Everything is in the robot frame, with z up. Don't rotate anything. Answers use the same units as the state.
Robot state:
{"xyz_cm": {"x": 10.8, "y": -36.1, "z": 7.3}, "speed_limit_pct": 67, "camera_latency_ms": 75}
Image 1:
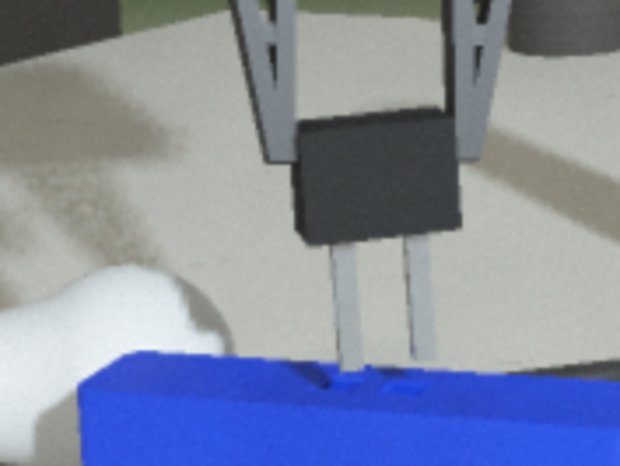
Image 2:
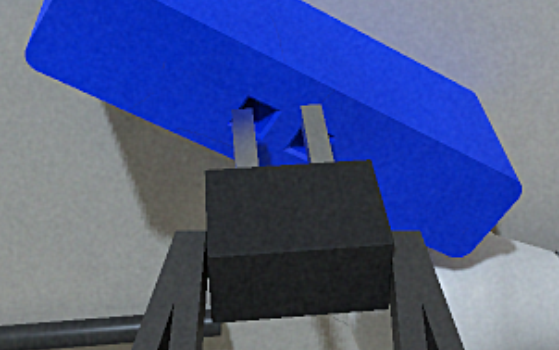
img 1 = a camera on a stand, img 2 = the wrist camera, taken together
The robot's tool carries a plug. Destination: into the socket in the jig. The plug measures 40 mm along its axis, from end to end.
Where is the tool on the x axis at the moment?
10.8
